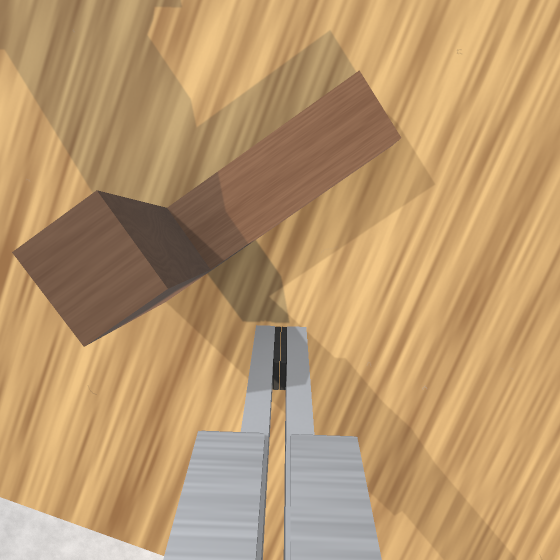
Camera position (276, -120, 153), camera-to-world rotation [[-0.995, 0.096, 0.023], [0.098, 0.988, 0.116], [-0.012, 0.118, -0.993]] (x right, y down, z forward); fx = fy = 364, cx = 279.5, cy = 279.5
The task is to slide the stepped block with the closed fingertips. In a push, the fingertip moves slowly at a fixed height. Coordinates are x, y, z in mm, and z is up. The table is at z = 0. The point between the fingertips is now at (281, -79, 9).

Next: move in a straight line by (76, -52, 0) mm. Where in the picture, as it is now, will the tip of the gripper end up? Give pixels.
(75, 228)

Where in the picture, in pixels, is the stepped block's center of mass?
(198, 226)

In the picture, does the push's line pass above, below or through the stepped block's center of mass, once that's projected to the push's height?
Below it

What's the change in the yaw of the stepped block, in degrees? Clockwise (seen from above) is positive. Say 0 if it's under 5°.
43

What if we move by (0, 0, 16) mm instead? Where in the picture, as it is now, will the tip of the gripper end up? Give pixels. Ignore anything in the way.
(280, 351)
